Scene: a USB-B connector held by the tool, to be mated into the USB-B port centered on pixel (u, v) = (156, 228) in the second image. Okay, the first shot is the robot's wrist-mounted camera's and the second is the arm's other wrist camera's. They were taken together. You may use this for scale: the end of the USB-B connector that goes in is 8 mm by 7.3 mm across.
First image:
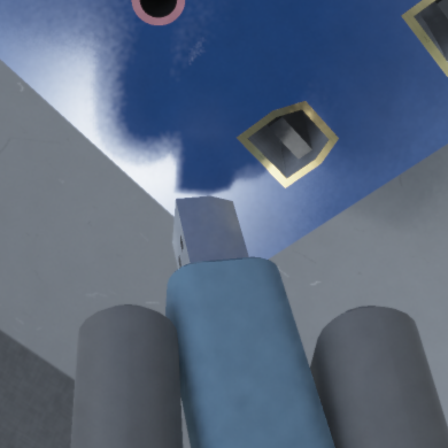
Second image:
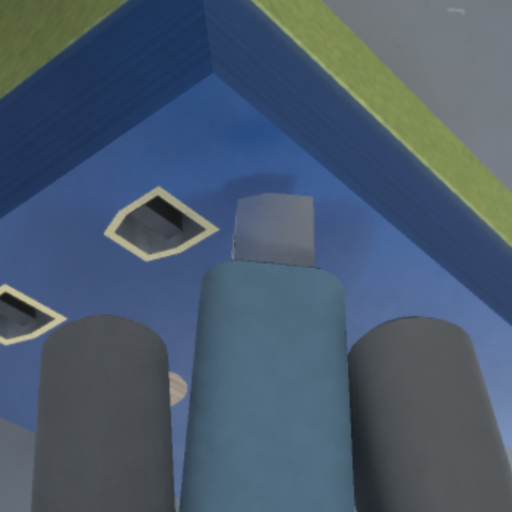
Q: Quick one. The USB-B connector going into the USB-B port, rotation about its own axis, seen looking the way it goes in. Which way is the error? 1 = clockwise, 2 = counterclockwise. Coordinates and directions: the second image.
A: 1
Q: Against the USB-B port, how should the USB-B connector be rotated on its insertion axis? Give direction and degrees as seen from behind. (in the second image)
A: Anticlockwise 43.8°
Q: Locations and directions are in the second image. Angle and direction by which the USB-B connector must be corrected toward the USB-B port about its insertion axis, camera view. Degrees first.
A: 43.8° counterclockwise
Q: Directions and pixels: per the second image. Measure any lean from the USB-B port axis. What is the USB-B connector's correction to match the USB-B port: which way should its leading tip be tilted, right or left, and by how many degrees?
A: Left, 7.8 degrees
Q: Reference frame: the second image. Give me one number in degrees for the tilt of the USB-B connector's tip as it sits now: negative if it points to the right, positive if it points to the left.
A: -7.8°
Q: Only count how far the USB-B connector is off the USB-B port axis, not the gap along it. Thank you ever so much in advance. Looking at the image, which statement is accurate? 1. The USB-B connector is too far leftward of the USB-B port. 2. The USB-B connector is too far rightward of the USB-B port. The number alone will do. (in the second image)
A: 2
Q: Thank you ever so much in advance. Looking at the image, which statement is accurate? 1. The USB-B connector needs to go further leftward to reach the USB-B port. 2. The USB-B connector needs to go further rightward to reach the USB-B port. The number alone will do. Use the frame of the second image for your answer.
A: 1
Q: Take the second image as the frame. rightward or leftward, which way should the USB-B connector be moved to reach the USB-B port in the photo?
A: leftward
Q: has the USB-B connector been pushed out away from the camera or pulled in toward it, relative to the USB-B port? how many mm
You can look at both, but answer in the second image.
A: pulled in toward the camera, 6.0 mm
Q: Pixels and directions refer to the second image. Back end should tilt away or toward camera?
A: away
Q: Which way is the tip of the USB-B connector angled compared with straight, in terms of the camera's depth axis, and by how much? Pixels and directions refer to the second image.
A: Away from the camera, 10.4°
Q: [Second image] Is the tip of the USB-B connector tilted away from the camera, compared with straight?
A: Yes
